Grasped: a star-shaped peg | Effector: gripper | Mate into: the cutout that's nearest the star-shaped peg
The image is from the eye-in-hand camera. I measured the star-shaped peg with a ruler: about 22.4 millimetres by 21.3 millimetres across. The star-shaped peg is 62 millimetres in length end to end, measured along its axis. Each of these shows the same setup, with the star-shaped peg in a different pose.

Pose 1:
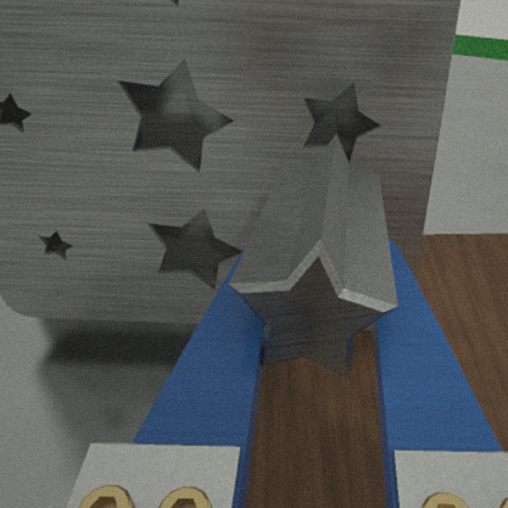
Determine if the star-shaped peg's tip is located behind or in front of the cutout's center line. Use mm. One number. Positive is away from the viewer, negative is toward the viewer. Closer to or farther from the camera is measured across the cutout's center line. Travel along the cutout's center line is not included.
4.7

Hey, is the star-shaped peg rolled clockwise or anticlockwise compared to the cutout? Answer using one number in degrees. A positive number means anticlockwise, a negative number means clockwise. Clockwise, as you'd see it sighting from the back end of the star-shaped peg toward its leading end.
13

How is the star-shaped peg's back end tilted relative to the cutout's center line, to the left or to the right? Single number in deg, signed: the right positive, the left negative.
-2

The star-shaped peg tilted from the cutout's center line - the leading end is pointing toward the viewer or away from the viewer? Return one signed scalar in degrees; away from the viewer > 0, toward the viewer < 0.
9

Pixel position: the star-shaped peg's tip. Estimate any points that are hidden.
(330, 181)

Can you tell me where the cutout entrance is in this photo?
(338, 124)

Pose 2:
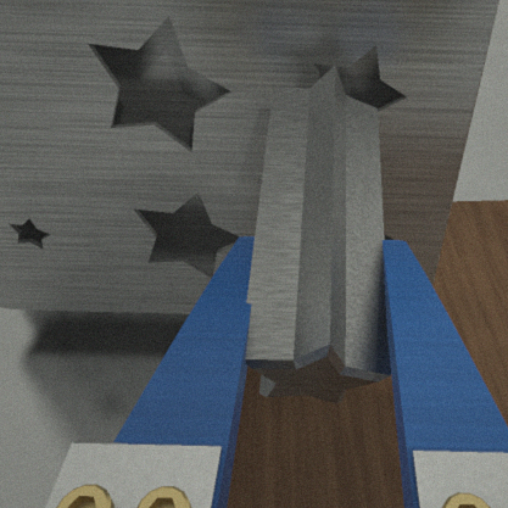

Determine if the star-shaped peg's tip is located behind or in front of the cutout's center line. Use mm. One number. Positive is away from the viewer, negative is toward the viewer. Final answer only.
-1.5

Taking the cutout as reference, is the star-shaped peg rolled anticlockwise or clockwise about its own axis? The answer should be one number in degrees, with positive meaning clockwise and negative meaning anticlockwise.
-7

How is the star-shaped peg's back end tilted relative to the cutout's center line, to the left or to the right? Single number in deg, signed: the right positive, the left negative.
-1

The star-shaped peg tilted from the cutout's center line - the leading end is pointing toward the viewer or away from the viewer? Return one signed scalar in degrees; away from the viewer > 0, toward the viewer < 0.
-14

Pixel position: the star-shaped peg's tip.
(322, 108)

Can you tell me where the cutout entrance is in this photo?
(355, 95)

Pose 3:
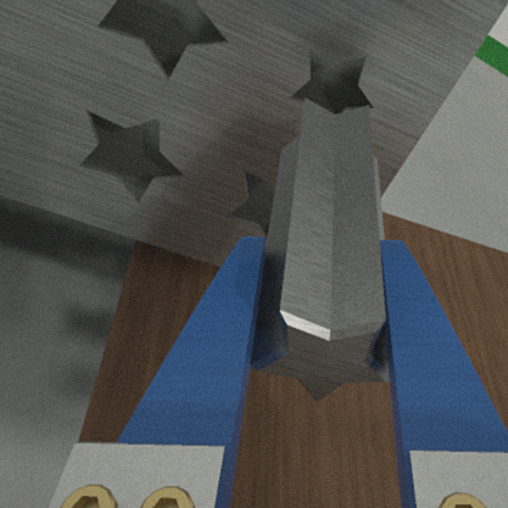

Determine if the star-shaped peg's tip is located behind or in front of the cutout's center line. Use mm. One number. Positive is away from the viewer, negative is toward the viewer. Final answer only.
0.0

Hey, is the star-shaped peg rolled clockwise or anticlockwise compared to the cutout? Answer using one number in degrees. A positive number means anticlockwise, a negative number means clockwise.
0

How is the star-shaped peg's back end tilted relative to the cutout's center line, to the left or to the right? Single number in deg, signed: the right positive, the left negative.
0

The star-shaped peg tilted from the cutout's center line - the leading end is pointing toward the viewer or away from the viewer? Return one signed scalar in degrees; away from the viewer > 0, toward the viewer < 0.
0

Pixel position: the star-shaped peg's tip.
(331, 138)

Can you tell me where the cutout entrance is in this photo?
(333, 89)
